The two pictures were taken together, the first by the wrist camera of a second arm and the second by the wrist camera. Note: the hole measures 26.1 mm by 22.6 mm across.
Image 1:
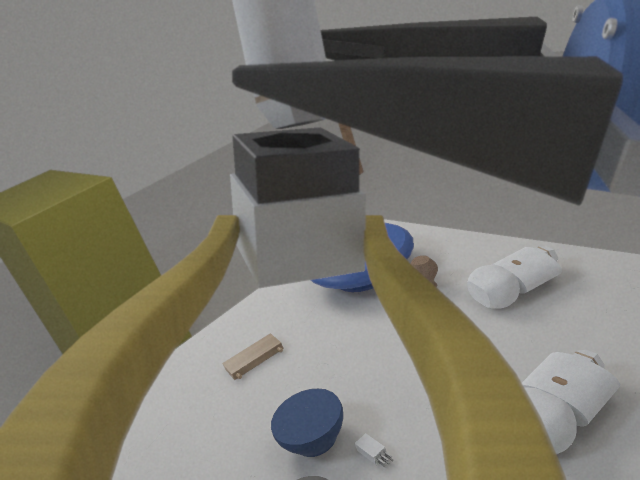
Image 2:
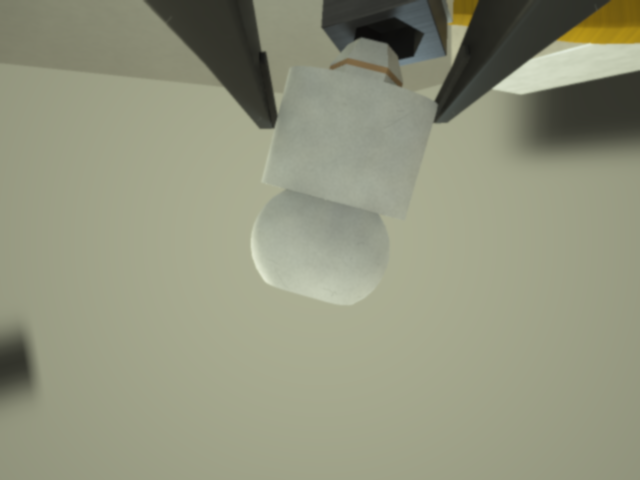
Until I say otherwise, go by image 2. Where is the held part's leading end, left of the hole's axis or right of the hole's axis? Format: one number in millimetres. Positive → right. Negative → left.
-4.5

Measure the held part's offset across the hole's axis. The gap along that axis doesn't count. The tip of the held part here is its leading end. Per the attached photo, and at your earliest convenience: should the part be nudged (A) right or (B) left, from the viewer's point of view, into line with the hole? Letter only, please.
A

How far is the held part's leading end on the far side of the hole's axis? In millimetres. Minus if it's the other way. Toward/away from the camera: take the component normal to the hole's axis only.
-2.3

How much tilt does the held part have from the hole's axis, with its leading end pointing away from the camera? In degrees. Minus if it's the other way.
-11

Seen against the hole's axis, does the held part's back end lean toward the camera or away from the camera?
Away

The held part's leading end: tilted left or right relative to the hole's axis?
Right

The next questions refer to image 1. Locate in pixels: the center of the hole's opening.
(292, 140)

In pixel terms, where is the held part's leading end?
(300, 124)

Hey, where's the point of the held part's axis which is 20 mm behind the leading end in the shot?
(287, 59)

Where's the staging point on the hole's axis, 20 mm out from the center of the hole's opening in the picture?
(289, 73)

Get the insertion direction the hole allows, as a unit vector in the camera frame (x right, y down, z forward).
[0.01, 0.93, 0.37]

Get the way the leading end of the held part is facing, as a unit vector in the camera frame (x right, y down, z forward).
[0.20, 0.97, 0.14]

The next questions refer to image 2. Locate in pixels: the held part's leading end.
(372, 50)

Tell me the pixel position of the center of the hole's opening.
(386, 43)

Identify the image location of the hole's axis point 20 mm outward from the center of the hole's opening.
(383, 97)

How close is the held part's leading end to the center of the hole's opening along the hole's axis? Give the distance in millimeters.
4.1 mm

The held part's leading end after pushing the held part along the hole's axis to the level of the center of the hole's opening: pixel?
(373, 38)

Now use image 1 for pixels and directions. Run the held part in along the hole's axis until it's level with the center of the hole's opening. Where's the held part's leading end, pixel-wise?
(300, 137)

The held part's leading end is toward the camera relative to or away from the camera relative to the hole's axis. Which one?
Away

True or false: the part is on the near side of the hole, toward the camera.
False

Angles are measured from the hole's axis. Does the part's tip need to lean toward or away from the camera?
It needs to lean away from the camera.
